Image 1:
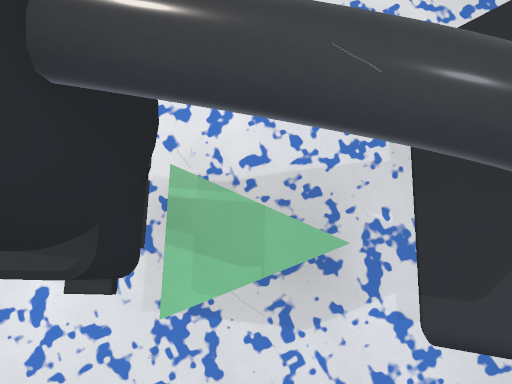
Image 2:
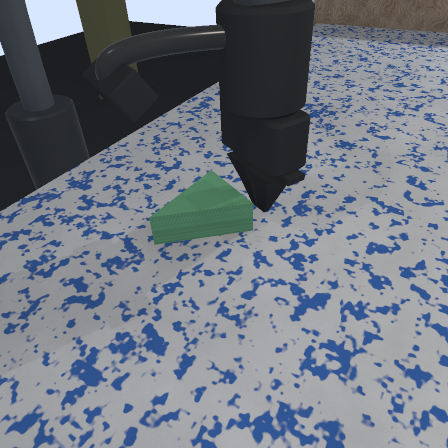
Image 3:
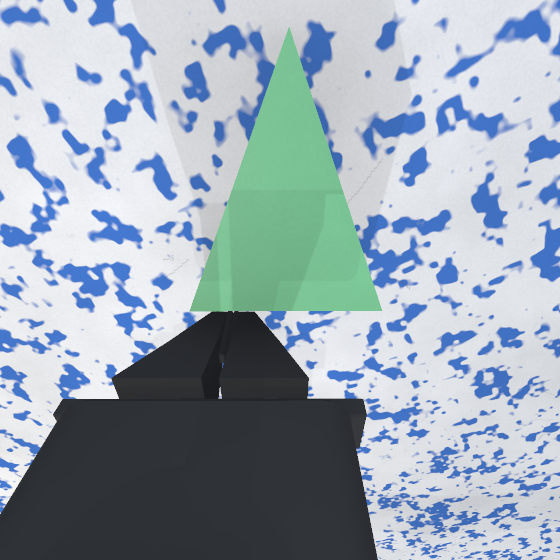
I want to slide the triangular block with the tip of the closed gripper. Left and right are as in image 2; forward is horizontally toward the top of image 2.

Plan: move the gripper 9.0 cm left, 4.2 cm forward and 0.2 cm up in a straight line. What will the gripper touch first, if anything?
The triangular block
